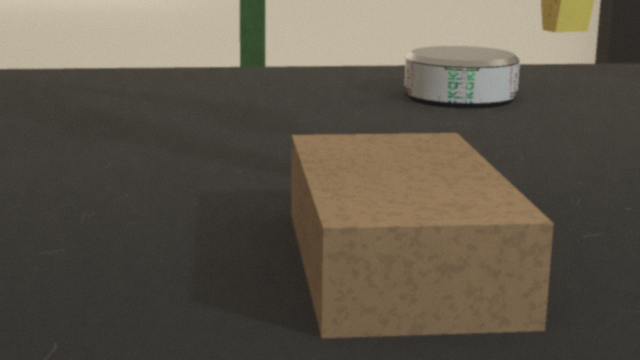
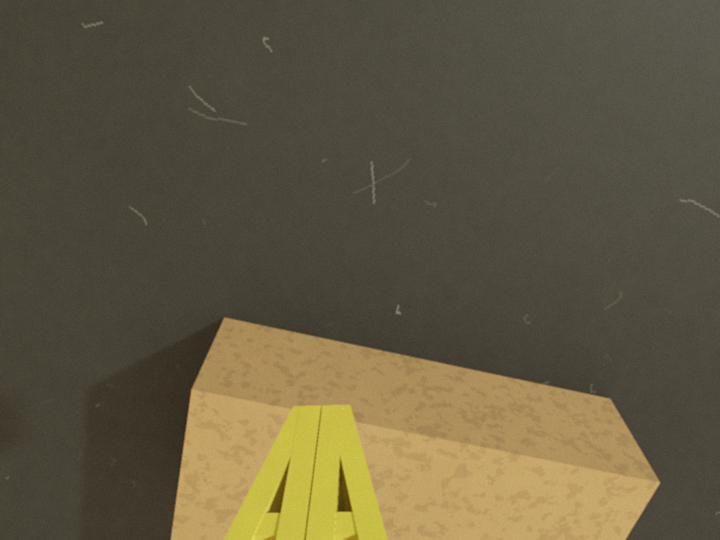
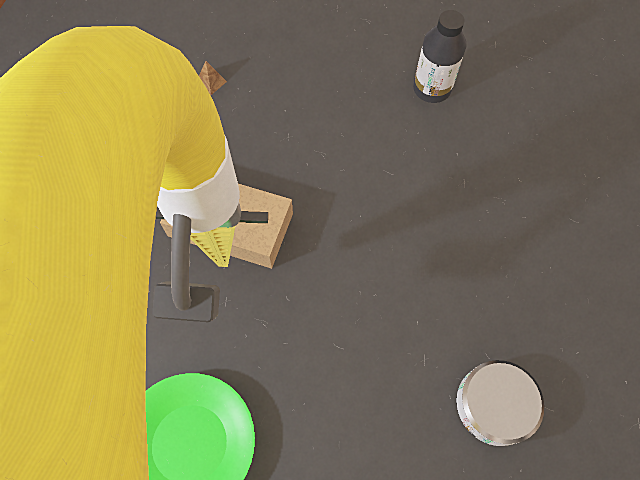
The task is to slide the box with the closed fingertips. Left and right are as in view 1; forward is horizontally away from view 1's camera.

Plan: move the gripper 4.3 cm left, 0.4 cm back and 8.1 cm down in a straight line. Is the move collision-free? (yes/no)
no
